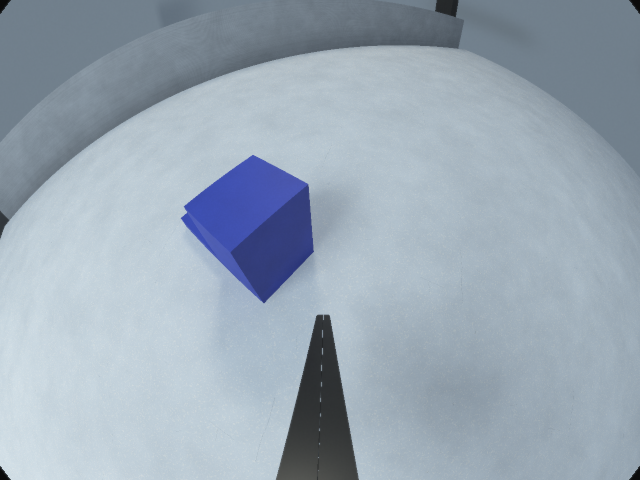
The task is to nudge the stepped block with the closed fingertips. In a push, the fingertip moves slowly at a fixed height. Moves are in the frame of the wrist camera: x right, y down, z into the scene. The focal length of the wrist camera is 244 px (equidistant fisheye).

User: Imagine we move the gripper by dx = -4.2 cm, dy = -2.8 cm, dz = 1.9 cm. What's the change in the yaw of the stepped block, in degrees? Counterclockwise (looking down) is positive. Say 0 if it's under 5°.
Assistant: -8
